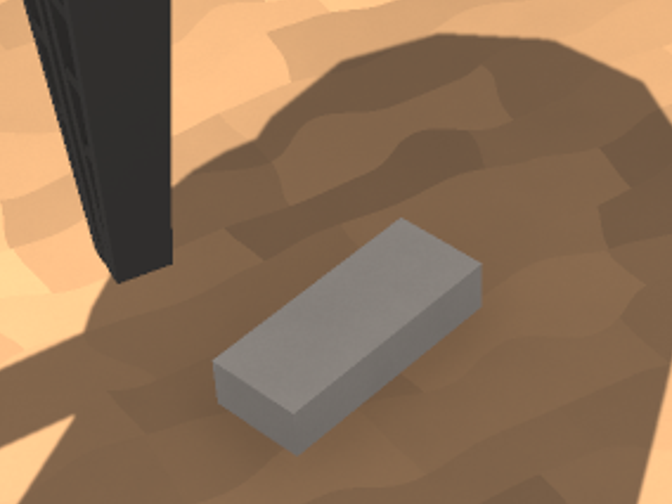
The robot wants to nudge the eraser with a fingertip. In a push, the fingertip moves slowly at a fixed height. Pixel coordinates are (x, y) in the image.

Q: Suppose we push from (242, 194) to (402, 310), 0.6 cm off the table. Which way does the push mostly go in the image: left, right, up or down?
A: right

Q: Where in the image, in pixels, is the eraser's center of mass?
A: (351, 332)

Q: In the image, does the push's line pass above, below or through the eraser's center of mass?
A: Above it

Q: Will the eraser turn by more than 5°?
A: Yes.
